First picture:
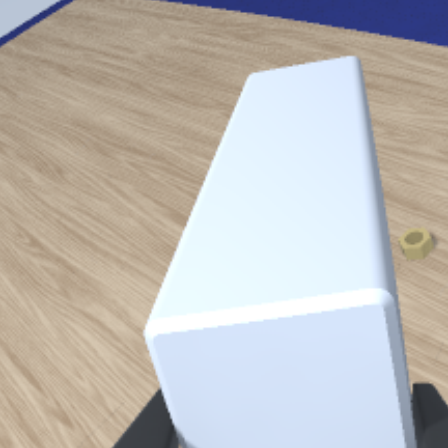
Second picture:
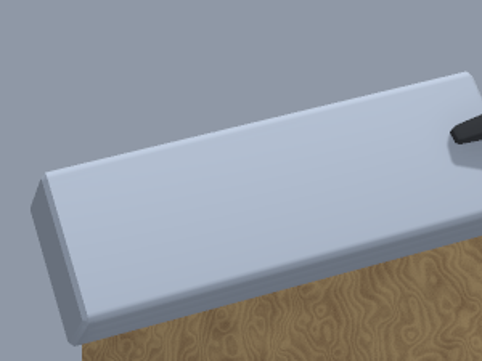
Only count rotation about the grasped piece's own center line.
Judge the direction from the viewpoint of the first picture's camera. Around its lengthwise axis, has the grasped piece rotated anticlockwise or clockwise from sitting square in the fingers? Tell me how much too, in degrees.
Anticlockwise, 12°
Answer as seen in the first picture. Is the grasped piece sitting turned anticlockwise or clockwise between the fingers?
Anticlockwise
